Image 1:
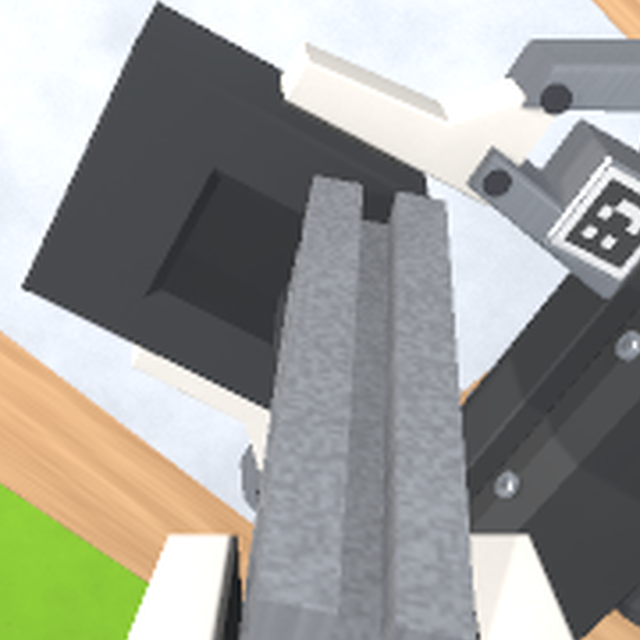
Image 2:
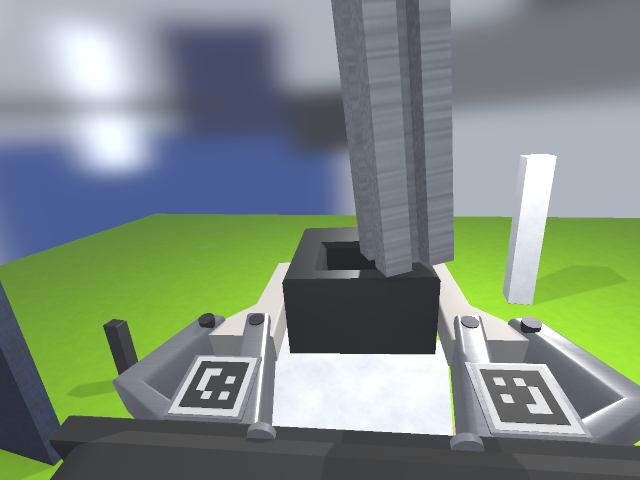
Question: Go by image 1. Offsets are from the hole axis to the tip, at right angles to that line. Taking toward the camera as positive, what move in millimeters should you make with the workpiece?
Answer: -6.7 mm
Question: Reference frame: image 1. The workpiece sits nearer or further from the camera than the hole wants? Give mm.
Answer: Nearer, 6.7 mm.
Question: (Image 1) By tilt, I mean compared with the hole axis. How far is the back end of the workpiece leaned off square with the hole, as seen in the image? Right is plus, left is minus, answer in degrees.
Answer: -2°
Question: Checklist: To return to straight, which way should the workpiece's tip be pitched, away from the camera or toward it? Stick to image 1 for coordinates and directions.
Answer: The tip should be pitched 5° away from the camera.
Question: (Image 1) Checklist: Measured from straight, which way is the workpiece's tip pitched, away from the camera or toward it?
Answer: The tip is pitched 5° toward the camera.
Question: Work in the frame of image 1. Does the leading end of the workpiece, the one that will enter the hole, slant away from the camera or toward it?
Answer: toward
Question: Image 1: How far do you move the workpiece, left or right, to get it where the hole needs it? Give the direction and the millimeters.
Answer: 18.4 mm left
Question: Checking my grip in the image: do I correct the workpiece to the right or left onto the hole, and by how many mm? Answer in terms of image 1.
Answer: Left, 18.4 mm
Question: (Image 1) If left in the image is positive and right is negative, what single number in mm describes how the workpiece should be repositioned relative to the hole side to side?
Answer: +18.4 mm
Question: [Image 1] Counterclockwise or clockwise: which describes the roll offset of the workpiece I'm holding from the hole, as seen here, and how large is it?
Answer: Counterclockwise, 18°.
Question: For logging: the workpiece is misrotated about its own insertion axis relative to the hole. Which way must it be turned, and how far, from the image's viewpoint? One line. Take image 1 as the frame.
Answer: clockwise 18 degrees
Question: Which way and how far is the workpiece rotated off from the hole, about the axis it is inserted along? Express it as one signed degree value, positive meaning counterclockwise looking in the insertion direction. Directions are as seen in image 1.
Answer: +18°
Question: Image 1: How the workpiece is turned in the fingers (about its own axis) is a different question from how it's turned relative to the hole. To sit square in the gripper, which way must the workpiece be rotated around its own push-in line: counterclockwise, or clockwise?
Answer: It must be rotated counterclockwise, by 13 degrees.
